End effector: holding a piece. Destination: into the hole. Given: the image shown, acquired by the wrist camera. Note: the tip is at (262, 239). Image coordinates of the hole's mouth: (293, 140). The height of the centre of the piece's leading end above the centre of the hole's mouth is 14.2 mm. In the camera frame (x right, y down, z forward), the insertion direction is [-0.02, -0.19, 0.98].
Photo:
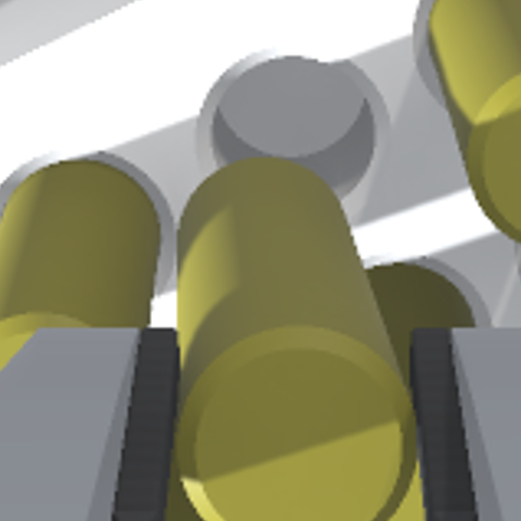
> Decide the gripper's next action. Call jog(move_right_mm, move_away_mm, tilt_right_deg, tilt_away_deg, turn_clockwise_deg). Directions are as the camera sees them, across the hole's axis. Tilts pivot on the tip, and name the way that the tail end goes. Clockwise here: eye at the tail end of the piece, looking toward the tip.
jog(2.9, -4.6, -2, 6, 0)

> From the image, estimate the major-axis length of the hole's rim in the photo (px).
165 px

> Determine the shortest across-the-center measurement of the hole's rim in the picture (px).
159 px

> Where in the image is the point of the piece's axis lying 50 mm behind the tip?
(290, 400)

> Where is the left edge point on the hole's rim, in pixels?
(211, 142)

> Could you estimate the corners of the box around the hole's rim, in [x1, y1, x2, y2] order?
[211, 59, 376, 219]

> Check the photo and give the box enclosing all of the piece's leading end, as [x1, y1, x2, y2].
[189, 167, 335, 311]

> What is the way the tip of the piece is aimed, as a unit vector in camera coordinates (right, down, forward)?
[-0.05, -0.09, 0.99]

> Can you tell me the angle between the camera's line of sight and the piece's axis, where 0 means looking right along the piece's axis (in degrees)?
12 degrees

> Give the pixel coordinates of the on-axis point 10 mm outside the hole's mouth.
(295, 171)

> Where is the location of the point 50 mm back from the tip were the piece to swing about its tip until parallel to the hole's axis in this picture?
(264, 478)

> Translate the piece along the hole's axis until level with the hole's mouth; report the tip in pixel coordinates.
(262, 191)
